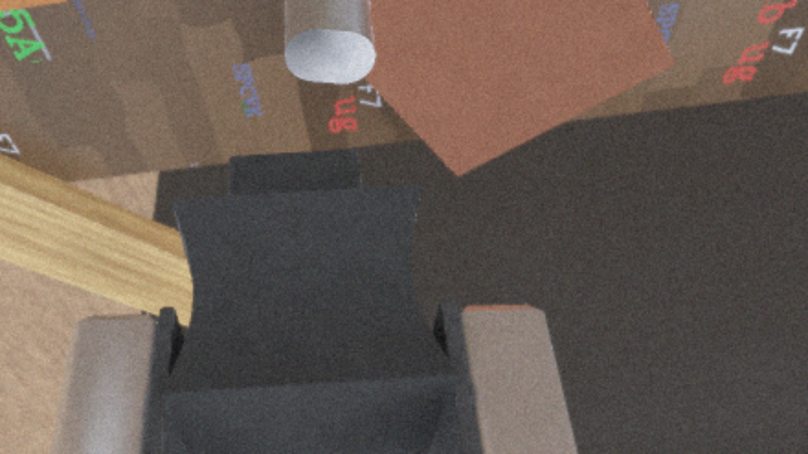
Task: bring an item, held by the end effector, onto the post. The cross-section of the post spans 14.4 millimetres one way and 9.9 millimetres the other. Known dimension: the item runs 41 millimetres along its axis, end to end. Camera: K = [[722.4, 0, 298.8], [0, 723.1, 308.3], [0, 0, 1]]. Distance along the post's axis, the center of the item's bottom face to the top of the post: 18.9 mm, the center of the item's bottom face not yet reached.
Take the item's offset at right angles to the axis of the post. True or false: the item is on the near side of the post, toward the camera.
False
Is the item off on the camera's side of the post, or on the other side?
the other side
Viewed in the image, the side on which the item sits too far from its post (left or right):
Left
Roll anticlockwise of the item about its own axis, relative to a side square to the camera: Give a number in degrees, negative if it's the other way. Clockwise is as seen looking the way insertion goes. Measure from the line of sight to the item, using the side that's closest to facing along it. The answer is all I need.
-1
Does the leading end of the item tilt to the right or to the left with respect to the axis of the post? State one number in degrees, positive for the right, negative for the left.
-2
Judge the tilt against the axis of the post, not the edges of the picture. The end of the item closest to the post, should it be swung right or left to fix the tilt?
It should be swung right.
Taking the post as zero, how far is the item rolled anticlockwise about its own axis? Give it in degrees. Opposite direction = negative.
8
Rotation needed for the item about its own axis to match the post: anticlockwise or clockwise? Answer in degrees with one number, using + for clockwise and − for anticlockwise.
8
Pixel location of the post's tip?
(330,57)
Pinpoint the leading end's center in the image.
(294,184)
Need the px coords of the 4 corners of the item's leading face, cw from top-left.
(227,154), (357,147), (353,212), (237,218)
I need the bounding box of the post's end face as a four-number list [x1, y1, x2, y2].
[285, 28, 375, 83]
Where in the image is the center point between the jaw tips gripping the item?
(308,350)
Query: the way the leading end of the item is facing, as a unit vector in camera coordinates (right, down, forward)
[-0.06, -0.84, 0.54]
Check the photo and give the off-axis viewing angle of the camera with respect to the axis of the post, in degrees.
38 deg
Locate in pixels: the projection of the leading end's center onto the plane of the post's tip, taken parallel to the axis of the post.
(293,100)
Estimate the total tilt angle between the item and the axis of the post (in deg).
2 deg
